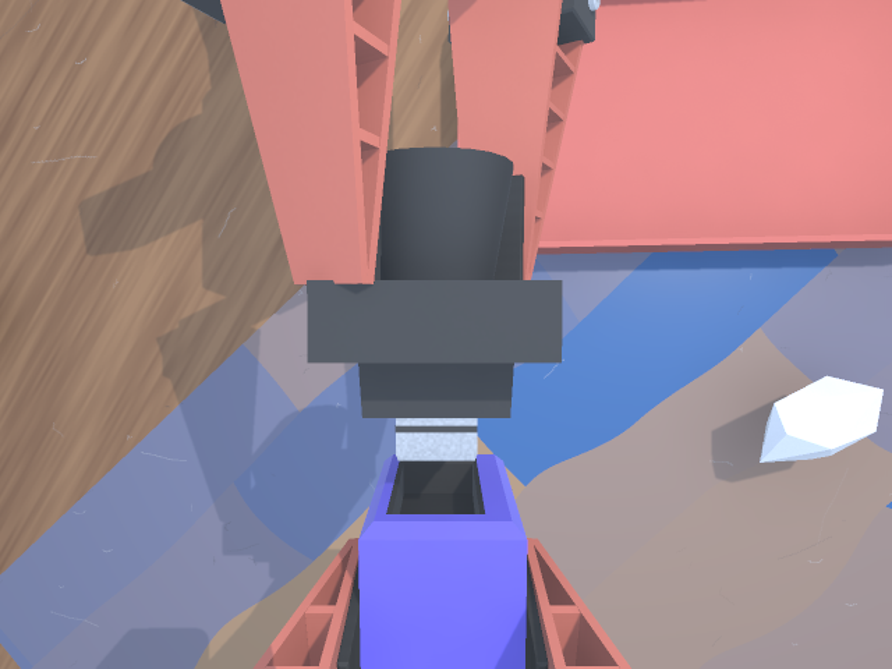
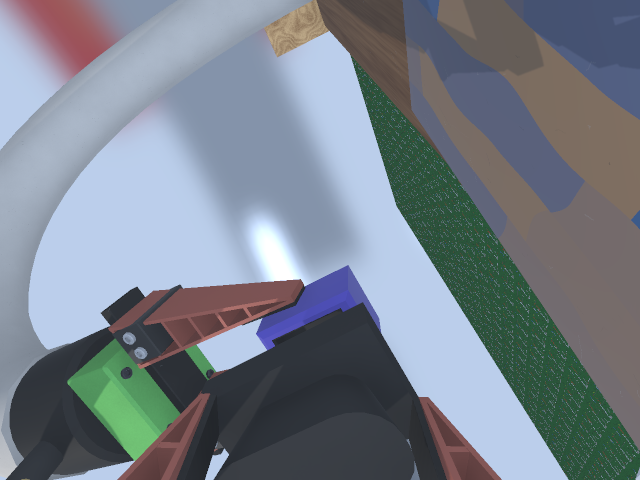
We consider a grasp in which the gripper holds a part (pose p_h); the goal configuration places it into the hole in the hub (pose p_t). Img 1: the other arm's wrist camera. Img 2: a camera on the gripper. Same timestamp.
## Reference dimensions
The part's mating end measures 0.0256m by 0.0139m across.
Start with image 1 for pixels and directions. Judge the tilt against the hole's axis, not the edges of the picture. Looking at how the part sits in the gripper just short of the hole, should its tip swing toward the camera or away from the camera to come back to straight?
Its tip should swing 4° away from the camera.
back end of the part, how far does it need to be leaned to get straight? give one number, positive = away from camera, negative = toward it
-4°
